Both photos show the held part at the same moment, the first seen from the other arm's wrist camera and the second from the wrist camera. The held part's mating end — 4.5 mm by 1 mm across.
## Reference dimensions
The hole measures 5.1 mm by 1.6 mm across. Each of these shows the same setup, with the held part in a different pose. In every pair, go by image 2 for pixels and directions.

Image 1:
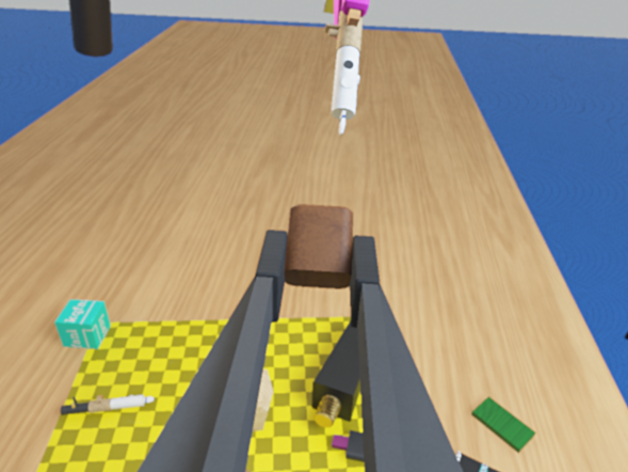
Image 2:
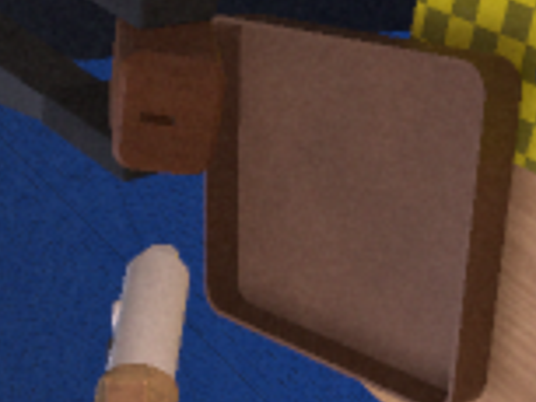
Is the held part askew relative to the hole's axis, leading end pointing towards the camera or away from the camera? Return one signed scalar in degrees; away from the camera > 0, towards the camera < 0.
0
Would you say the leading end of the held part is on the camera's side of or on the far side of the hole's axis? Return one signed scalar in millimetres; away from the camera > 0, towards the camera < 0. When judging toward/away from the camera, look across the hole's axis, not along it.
4
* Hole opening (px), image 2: (157, 120)

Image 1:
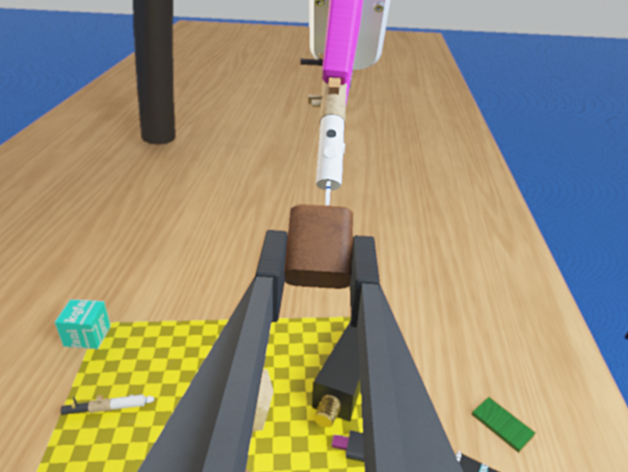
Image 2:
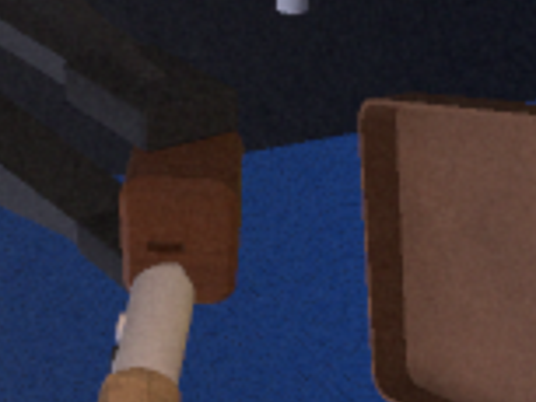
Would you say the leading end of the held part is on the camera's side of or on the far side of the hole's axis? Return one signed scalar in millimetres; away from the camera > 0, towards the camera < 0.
1
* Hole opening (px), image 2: (166, 248)

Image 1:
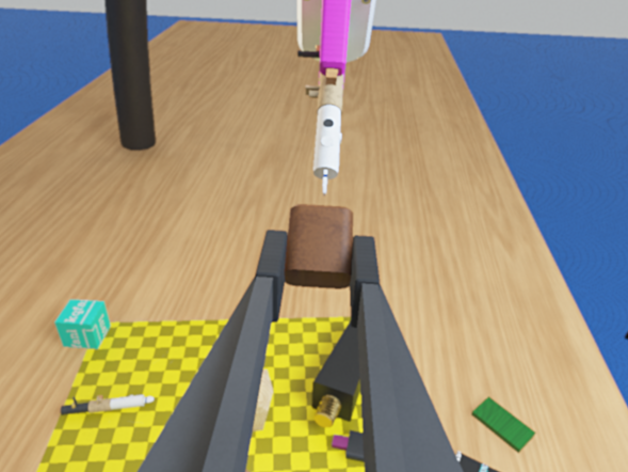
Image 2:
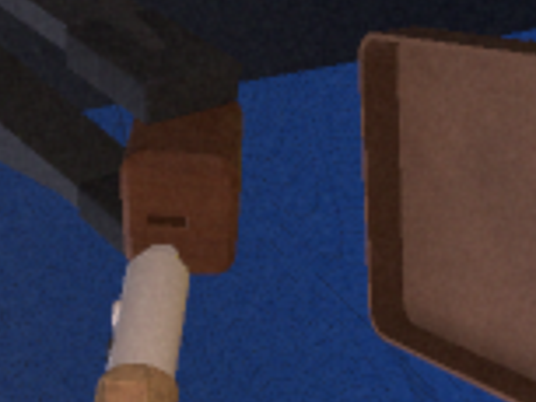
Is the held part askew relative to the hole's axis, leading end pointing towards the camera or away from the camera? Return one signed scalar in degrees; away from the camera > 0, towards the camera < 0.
0
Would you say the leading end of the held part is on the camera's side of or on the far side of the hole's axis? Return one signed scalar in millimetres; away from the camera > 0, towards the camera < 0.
0
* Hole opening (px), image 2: (167, 221)

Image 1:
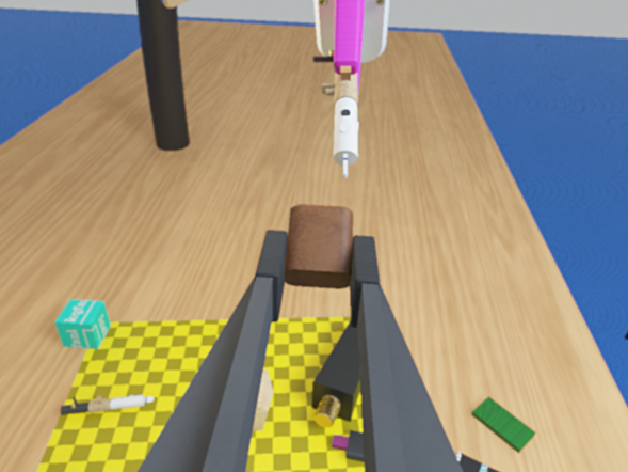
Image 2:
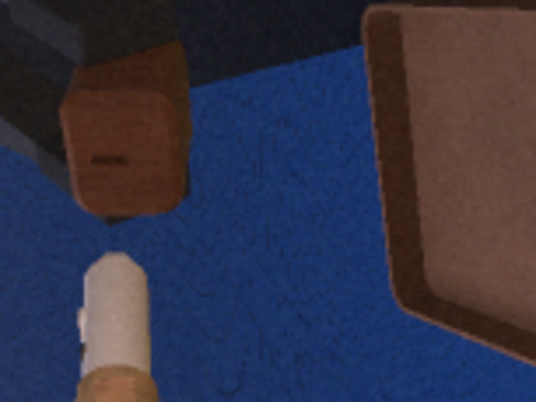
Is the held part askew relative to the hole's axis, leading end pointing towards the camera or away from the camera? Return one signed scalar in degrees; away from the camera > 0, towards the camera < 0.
4
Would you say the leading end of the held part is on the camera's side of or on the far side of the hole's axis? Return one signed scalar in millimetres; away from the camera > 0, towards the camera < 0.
6
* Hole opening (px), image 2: (110, 161)

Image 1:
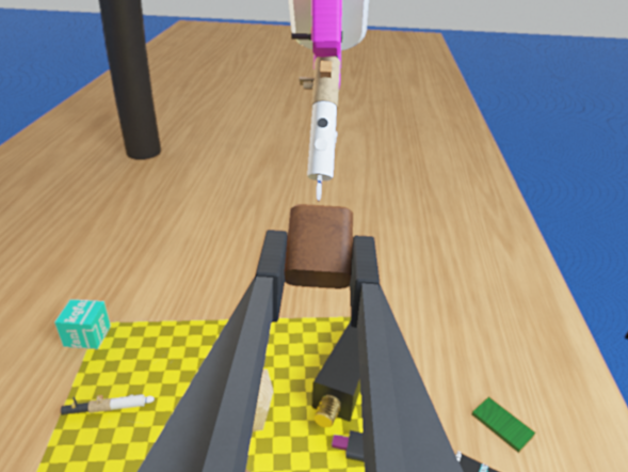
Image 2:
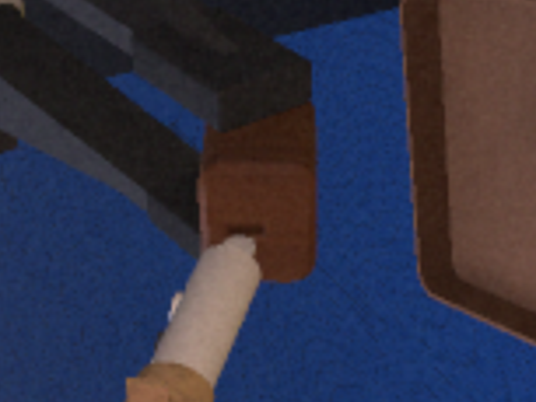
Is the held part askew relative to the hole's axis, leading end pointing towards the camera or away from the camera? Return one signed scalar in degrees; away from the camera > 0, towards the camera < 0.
-1
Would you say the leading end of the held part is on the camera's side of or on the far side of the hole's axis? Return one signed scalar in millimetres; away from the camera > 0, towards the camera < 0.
-2
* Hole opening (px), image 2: (245, 232)
